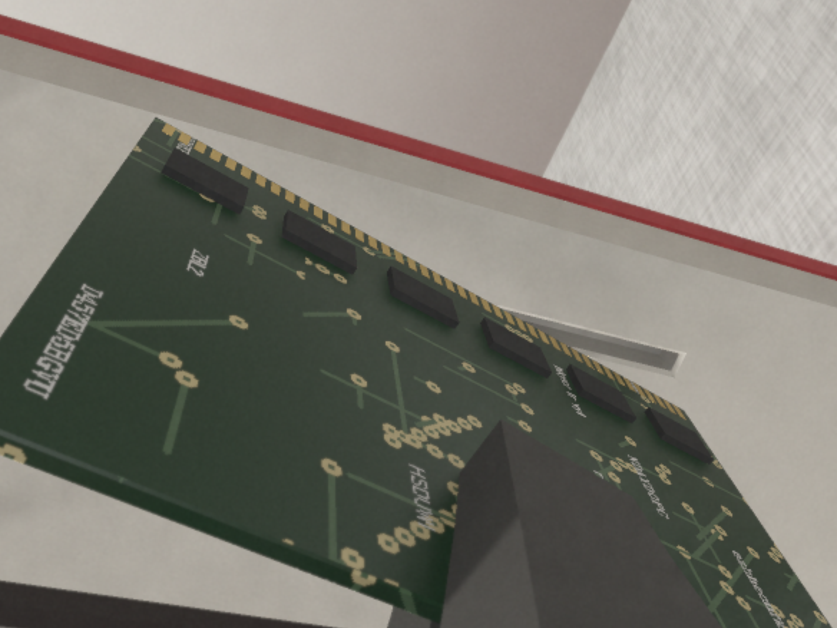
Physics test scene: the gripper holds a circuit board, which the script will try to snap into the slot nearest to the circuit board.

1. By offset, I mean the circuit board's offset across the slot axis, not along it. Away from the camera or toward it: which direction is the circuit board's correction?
Away from the camera.
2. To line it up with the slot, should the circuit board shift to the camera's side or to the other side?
the other side
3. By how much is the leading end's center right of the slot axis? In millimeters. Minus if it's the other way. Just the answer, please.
5
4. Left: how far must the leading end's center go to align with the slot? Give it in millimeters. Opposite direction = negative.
5
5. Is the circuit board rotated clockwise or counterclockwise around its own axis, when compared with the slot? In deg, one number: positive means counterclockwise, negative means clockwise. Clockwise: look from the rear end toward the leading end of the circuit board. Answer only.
-15
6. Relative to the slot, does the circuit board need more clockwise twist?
No.
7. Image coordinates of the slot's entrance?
[414, 298]
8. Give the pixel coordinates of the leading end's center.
[450, 286]
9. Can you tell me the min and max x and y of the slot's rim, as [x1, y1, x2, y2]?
[100, 209, 678, 372]
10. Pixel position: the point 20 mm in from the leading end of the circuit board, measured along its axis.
[472, 358]
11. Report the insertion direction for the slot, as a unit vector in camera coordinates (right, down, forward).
[-0.14, -0.44, 0.89]
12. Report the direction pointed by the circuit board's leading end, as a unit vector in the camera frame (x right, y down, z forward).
[-0.14, -0.44, 0.89]
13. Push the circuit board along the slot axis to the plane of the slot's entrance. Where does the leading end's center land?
[444, 267]
